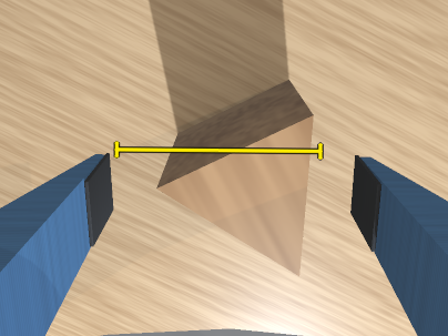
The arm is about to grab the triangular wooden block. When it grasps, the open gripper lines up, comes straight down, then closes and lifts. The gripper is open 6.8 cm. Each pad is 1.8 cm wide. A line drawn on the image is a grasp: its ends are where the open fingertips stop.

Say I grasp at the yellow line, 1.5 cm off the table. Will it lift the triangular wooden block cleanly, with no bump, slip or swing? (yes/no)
yes
